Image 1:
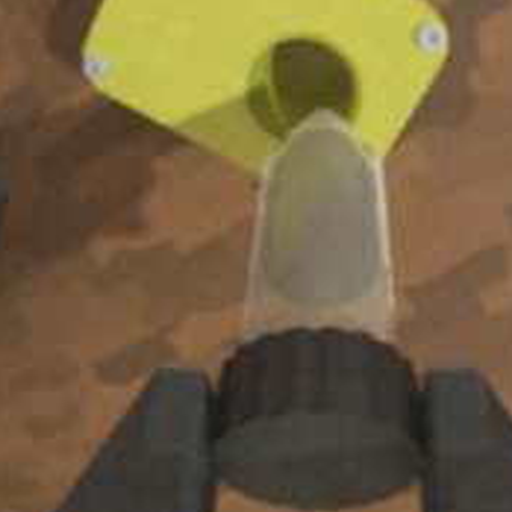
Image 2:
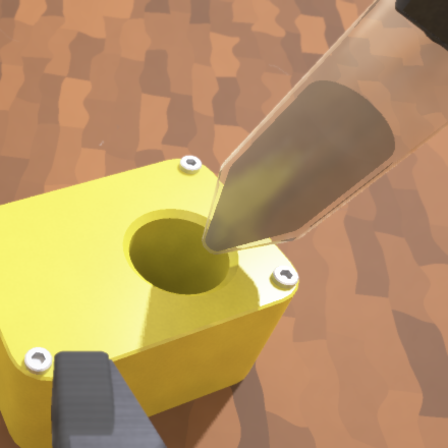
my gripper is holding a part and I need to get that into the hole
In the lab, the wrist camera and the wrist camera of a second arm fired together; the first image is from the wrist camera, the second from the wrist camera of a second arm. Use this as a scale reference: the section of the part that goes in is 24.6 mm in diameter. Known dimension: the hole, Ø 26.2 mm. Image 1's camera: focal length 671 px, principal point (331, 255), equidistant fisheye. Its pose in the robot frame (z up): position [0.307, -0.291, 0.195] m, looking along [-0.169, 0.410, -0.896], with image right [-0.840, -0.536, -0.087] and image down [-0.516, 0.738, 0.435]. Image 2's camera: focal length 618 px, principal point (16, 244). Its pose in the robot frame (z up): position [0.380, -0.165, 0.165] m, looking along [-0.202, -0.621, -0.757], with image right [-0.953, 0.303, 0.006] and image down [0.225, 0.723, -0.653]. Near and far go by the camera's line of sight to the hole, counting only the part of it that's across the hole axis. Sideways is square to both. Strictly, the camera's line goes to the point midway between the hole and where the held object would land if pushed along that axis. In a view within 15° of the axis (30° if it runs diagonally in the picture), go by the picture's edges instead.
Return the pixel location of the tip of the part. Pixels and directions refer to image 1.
(324, 119)
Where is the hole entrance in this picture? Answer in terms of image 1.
(298, 93)
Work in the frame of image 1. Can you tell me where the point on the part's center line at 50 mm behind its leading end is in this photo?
(320, 275)
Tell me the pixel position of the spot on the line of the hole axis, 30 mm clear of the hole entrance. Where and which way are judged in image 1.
(277, 126)
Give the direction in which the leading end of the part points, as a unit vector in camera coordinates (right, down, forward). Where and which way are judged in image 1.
[0.00, -0.70, 0.71]
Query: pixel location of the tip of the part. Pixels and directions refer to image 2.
(212, 244)
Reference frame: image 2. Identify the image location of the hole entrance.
(180, 249)
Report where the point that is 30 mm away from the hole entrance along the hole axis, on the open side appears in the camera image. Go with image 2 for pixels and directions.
(207, 163)
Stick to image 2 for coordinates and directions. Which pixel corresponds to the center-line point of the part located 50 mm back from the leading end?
(355, 114)
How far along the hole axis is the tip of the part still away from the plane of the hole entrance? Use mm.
1.2 mm
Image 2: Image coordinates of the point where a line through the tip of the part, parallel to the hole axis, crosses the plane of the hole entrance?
(211, 247)
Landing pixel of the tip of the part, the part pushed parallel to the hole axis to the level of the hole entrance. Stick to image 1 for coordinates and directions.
(324, 118)
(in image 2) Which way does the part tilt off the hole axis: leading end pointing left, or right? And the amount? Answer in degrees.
Left, 19.2°
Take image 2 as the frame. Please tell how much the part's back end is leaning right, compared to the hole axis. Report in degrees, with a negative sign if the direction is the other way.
19.2
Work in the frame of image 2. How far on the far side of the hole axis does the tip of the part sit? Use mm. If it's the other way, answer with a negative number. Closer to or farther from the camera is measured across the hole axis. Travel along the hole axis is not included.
4.3
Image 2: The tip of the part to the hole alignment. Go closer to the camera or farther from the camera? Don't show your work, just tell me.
Closer
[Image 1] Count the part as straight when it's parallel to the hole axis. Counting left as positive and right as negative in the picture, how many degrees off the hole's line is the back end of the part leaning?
-4.5°
